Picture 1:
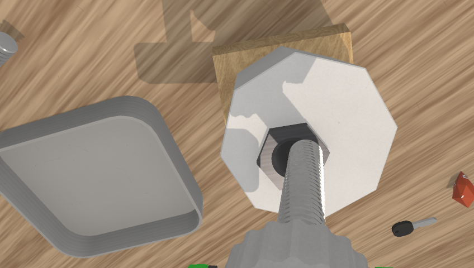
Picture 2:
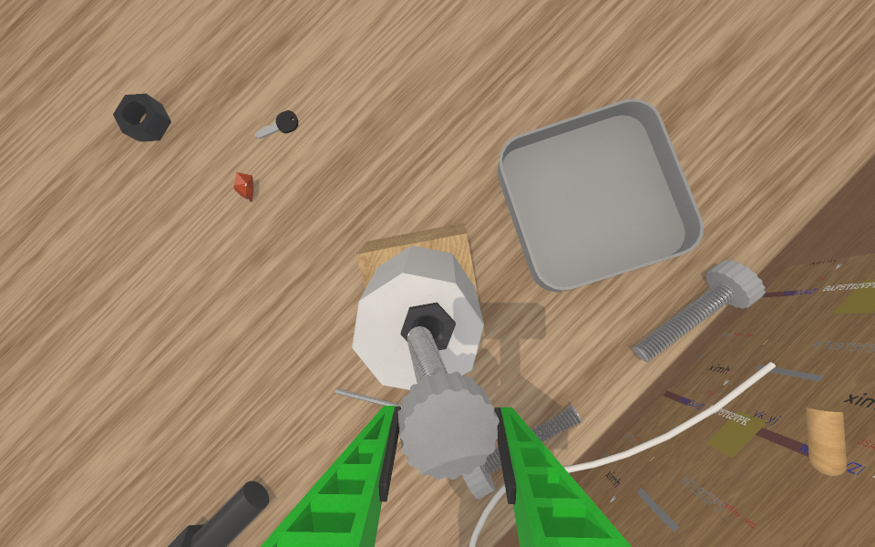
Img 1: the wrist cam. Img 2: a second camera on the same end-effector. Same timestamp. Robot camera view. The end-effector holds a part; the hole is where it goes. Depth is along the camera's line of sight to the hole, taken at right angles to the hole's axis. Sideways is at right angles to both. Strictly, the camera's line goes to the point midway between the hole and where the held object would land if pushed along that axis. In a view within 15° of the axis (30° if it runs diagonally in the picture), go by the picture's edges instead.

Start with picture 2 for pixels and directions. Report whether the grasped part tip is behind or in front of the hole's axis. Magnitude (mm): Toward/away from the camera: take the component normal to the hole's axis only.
behind, 4 mm

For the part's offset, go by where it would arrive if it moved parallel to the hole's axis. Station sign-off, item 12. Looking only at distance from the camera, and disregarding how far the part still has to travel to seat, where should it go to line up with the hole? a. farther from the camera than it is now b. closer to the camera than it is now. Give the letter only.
b

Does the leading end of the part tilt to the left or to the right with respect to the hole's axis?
left

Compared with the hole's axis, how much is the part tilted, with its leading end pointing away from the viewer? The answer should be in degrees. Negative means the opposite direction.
+6

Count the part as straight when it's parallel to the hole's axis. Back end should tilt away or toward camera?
away

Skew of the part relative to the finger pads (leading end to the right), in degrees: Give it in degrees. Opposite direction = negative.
-11

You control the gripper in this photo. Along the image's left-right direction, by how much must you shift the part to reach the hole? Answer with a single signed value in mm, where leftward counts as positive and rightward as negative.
-5 mm

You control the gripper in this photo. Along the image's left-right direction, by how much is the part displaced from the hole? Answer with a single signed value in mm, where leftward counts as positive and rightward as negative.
+5 mm
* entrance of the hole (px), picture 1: (293, 158)
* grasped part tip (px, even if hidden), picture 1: (305, 154)
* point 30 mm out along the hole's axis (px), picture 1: (302, 181)
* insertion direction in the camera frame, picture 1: [0.02, -0.26, 0.97]
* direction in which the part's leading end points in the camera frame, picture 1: [0.19, -0.34, 0.92]
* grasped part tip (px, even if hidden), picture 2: (419, 337)
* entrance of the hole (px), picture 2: (427, 329)
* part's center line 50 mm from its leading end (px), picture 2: (431, 373)
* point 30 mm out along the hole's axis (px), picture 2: (426, 352)
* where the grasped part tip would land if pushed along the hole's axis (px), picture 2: (419, 335)
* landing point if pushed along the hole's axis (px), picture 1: (304, 151)
